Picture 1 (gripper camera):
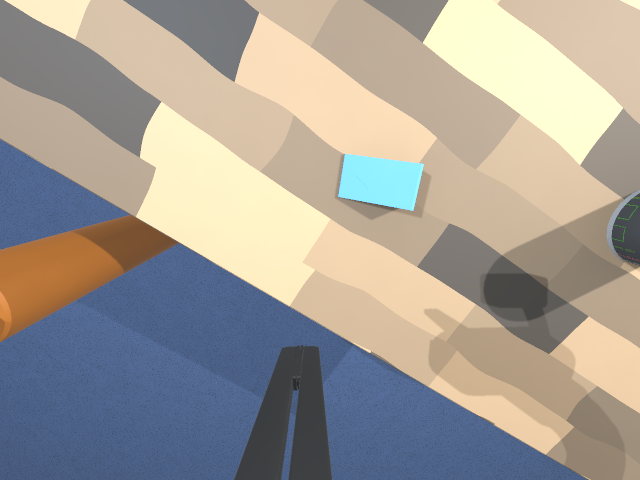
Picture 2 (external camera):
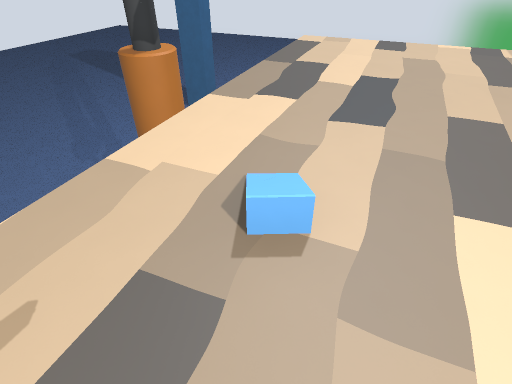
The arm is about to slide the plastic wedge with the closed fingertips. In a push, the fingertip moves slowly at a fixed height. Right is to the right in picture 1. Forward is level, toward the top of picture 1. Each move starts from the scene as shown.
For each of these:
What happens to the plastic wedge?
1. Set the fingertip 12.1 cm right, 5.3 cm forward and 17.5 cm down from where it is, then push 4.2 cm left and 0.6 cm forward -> It slides, and turns counterclockwise by about 20° (seen from above).
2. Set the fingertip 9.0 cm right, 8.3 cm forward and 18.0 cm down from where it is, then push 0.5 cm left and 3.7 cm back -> It slides, and turns clockwise by about 20° (seen from above).
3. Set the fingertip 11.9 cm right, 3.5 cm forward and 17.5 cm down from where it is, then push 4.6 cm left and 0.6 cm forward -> It slides along with almost no turn.
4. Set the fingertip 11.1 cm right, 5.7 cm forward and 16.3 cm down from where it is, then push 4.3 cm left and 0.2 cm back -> It slides, and turns counterclockwise by about 25° (seen from above).
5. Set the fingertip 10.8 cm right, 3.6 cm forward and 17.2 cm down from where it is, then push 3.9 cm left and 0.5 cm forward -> It slides along with almost no turn.
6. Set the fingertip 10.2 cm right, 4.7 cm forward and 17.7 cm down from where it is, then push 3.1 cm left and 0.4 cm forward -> It slides, and turns counterclockwise by about 15° (seen from above).
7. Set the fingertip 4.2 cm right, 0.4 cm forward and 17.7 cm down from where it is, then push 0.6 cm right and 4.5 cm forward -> It slides, and turns clockwise by about 30° (seen from above).
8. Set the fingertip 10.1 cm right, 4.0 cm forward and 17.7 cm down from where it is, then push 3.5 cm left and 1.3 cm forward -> It slides, and turns counterclockwise by about 20° (seen from above).
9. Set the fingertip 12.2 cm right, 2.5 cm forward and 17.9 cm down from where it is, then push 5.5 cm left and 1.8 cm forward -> It slides along with almost no turn.
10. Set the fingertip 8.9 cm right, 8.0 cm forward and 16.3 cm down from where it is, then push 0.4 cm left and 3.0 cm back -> It slides, and turns clockwise by about 15° (seen from above).
